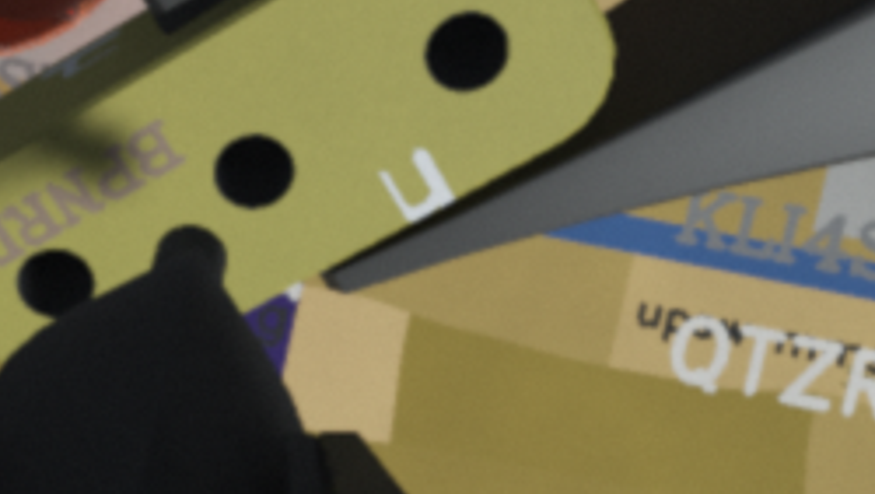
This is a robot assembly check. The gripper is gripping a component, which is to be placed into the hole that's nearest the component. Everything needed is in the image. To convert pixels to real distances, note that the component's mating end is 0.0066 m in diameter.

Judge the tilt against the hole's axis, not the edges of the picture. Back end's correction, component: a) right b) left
a
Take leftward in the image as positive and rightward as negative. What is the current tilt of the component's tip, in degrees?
-8°
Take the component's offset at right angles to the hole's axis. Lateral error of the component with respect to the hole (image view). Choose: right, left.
Left
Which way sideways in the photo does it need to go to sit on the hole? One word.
right
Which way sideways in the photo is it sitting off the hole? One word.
left
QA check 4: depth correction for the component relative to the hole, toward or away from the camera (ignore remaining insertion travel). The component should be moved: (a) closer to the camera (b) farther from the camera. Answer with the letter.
a
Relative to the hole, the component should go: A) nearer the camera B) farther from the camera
A
